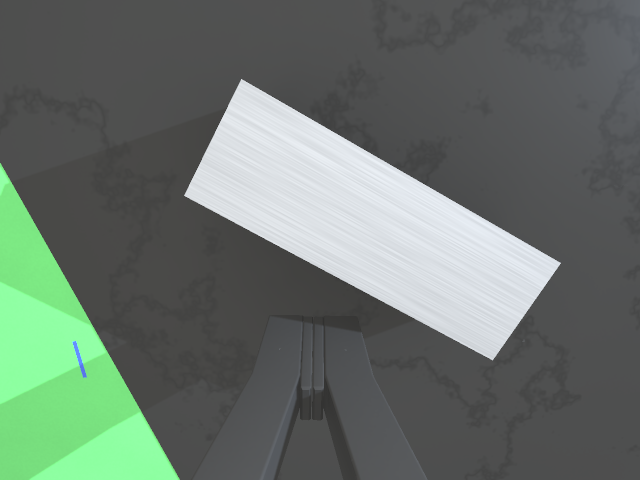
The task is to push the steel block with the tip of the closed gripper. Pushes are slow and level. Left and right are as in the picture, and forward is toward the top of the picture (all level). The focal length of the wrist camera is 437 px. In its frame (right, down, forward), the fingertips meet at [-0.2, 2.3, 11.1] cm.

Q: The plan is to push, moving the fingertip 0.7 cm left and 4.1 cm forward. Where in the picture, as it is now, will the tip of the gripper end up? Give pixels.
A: [281, 167]

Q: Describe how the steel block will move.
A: It slides, and turns clockwise by about 25° (seen from above).

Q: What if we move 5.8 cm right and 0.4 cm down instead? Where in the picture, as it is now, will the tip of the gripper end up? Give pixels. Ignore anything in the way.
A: [532, 323]

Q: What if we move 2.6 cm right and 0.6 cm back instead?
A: [412, 353]
